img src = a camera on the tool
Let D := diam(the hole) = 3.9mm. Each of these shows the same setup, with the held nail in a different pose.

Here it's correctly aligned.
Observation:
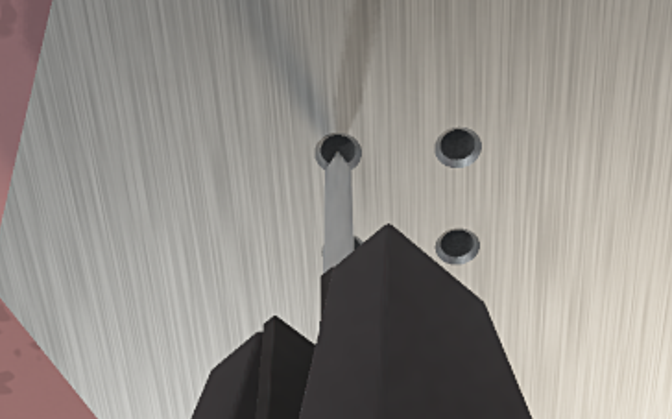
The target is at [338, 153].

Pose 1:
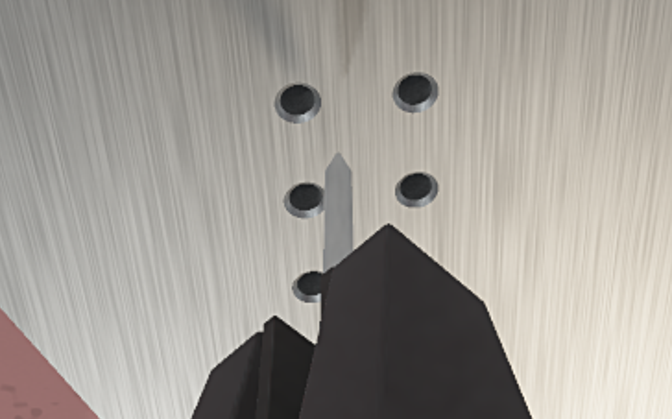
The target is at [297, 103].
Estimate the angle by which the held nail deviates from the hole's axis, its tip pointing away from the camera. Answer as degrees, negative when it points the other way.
3.3
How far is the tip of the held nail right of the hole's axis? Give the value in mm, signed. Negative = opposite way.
3.5
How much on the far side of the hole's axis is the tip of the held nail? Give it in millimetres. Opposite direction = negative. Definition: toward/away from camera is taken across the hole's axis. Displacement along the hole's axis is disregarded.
4.2
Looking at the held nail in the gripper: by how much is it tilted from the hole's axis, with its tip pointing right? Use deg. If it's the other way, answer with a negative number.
4.8

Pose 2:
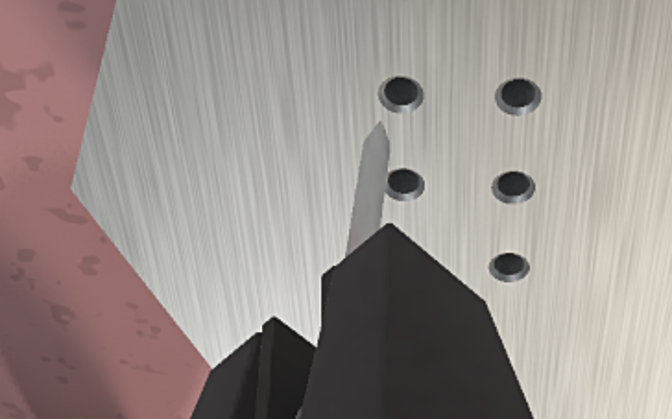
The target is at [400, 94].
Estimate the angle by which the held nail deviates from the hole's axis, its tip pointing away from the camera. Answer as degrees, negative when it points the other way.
2.8
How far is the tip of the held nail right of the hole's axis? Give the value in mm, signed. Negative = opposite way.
-1.8
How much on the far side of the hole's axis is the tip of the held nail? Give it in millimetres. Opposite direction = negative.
-1.3

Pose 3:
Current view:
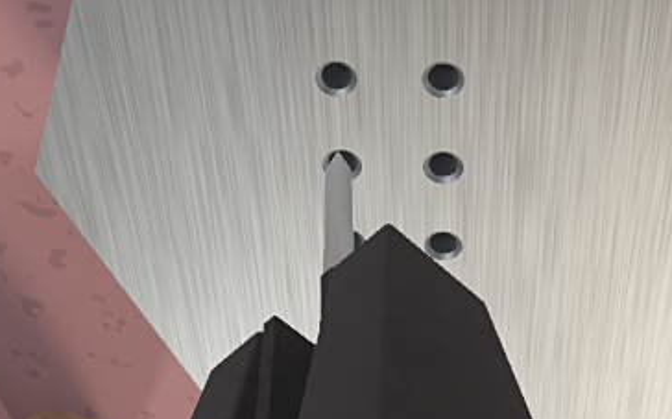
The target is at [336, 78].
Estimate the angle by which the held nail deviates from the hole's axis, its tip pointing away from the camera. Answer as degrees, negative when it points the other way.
6.5
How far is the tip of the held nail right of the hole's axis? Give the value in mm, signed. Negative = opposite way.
1.9
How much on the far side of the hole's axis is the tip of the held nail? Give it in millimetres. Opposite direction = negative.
-2.1
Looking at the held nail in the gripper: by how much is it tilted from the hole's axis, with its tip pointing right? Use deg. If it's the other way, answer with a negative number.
-5.4

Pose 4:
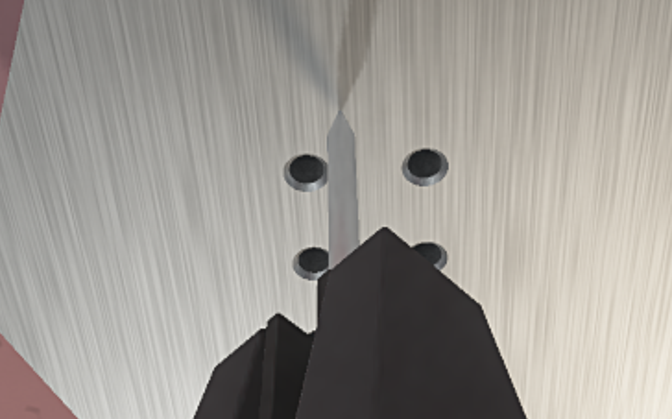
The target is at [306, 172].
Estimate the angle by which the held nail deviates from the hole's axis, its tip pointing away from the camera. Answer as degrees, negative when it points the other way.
-4.7
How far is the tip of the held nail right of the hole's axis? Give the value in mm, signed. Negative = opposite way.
3.6
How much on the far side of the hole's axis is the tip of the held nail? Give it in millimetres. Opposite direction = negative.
-8.0
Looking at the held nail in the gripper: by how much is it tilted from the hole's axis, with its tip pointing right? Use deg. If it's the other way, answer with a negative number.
-0.5

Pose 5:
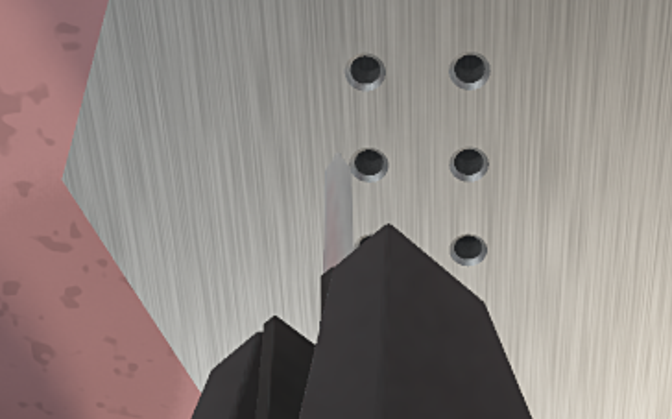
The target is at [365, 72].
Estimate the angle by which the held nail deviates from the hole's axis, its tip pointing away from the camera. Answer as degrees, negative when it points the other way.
-2.3
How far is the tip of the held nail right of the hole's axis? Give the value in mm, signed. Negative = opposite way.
-1.4
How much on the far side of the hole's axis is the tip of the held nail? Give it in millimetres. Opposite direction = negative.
0.6
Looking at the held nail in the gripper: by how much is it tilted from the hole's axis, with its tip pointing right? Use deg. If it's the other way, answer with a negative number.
-5.5

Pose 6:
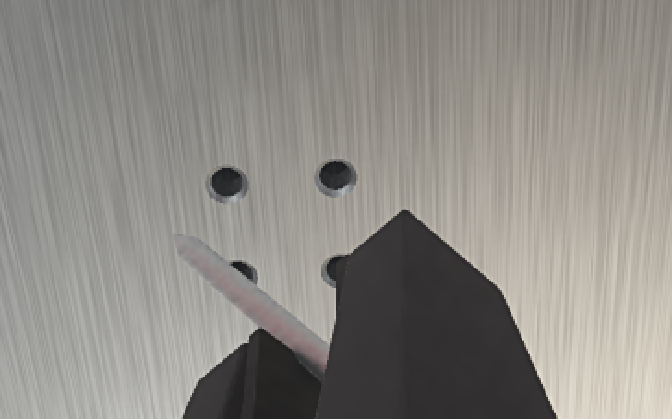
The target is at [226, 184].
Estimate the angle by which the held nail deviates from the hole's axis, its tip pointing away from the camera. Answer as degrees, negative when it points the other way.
11.6
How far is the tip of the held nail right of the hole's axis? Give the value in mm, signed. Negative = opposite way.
-5.0
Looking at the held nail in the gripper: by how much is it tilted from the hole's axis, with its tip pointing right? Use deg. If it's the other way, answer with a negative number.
-27.3

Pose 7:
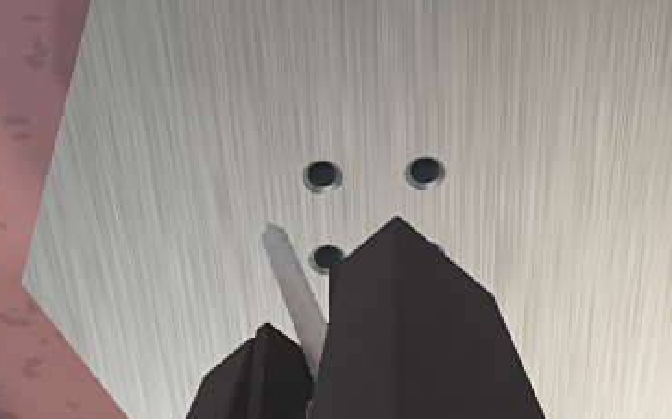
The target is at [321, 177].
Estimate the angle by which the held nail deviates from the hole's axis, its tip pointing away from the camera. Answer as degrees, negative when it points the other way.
14.6
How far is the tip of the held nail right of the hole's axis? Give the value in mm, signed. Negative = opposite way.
-5.8
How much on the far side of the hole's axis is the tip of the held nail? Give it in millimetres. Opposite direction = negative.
-4.1
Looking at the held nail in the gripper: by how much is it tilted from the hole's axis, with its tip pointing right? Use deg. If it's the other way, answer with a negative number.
-11.1
